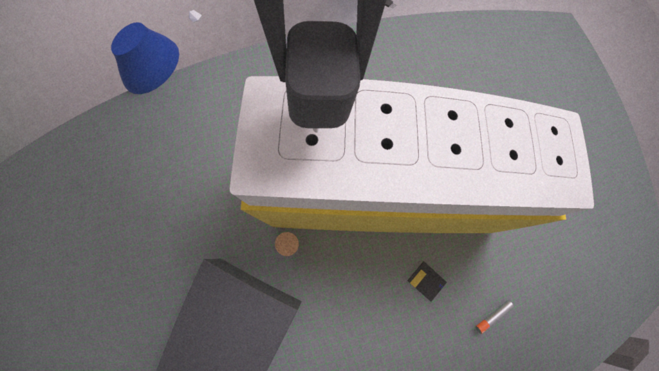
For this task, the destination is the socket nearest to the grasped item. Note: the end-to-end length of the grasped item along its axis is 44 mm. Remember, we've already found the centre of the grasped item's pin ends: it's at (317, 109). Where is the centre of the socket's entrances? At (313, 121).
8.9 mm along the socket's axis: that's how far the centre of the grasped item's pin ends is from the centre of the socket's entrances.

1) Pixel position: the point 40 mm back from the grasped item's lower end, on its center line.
(322, 61)

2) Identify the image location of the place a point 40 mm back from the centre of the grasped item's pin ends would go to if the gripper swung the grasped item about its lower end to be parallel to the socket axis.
(314, 58)

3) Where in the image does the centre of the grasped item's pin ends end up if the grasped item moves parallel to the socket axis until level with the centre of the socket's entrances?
(317, 117)

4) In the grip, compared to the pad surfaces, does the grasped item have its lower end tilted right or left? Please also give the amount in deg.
Left, 4°

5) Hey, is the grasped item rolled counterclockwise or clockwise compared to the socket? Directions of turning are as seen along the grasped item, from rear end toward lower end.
Counterclockwise

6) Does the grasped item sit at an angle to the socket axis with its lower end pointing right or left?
Left

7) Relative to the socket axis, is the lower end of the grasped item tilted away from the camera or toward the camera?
Away

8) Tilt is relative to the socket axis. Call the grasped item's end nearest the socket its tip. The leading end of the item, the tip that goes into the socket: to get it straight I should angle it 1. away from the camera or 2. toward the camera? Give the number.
2

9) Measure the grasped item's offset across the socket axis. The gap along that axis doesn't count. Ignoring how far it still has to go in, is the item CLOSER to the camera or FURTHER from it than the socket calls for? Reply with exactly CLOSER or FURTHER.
FURTHER

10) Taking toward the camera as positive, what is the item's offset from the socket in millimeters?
-1.9 mm
